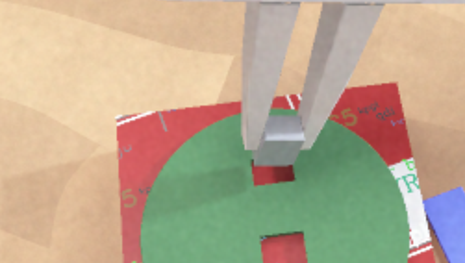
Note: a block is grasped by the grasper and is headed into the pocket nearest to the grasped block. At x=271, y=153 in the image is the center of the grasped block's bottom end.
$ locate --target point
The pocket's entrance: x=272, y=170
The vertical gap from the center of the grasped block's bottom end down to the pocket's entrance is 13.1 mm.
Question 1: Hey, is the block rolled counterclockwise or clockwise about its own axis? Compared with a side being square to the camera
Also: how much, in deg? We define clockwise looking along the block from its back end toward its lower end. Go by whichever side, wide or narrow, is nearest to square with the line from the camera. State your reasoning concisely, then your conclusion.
Across its lower end, its midline runs from x=253, y=153 to x=290, y=153
Square to the camera, that would run from x=254, y=145 to x=289, y=161
So it's rolled about 29° counterclockwise
=> 29 deg counterclockwise
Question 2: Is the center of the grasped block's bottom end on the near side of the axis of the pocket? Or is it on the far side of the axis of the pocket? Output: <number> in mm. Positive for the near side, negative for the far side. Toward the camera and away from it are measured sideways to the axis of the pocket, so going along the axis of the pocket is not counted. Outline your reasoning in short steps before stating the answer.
Lower end at x=271, y=153, pocket at x=272, y=170
Gap along the axis ≈ 13.1 mm
Pushed straight in, it lands at x=272, y=167
Its miss has a component of 2.3 px to the far side
Scale that way ≈ 2.11 px/mm
Offset = 2.3 / 2.11 = 1.1 mm
=> -1.1
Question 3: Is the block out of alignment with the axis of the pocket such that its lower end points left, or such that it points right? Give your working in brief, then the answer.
Lower end at x=271, y=153
20 mm back along its center line: x=281, y=130
If it were straight, that would be at x=270, y=131
The difference has a component of 11.5 px right
At about 2.36 px/mm, that's 11.5 / 2.36 = 4.9 mm
Its back end leans asin(4.9 / 20) = 14° that way, so its lower end points left
=> left
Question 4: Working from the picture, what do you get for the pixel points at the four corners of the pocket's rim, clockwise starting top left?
x=250, y=159, x=291, y=154, x=295, y=180, x=253, y=186
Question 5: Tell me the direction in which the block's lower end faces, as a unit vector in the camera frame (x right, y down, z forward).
[-0.21, 0.69, 0.70]
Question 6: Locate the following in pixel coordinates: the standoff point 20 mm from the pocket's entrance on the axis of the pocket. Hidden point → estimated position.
x=271, y=148
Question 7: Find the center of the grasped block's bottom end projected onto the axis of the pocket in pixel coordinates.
x=272, y=155
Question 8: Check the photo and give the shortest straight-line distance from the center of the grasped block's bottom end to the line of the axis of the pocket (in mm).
1.1
